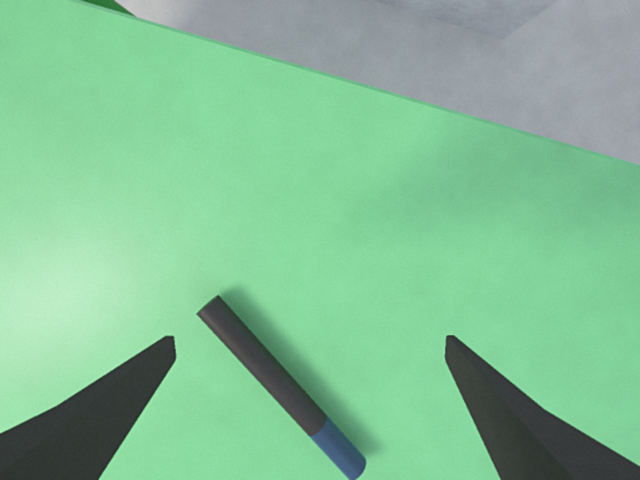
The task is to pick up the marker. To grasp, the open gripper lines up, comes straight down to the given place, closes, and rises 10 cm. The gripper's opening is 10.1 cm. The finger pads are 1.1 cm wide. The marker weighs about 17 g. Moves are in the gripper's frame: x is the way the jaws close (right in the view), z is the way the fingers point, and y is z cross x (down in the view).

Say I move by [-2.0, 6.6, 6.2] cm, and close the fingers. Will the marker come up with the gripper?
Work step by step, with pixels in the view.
Open fingertips: [201, 393] and [370, 394]
Their height above the table: 1.2 cm
Way in: clear.
The fingers overlap it by 0.4 cm from their tips.
They meet a corner or a slope.
That's too steep for friction to hold.
Answer: No
